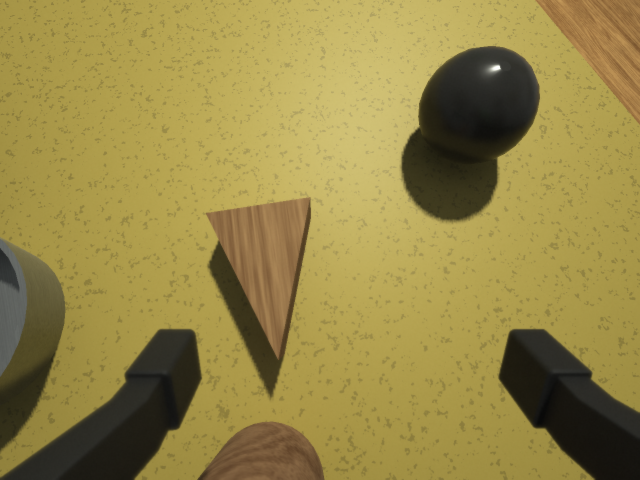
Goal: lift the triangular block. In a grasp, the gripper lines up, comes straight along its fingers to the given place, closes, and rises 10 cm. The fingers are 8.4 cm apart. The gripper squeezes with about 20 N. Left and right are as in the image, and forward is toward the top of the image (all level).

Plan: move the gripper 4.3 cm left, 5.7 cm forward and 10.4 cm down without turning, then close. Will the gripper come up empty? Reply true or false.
false

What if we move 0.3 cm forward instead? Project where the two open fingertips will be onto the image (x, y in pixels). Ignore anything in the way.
(199, 342) and (500, 341)

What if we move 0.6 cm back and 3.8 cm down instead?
(232, 364) and (449, 363)

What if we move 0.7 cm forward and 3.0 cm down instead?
(229, 328) and (455, 328)

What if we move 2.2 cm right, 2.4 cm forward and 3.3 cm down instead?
(290, 284) and (501, 284)
